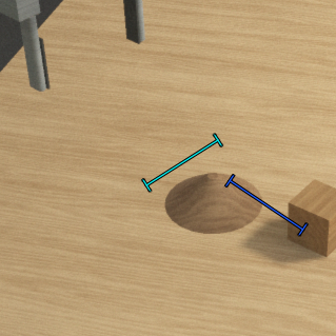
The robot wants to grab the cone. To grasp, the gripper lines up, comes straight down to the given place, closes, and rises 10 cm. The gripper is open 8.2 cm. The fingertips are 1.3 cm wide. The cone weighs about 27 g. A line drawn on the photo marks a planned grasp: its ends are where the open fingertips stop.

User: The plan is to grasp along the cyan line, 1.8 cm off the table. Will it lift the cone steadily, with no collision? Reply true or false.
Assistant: false
